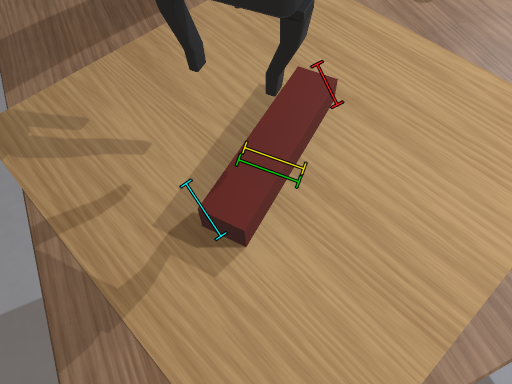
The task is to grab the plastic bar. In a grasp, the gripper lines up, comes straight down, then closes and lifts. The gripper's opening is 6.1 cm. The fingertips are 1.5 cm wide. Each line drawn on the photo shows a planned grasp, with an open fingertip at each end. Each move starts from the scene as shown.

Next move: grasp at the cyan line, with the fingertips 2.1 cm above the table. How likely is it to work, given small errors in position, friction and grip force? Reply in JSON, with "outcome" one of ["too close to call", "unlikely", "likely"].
{"outcome": "unlikely"}

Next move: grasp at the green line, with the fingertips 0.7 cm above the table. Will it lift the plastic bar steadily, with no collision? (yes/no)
yes

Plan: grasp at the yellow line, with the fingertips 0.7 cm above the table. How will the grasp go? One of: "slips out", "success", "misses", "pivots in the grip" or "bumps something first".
success
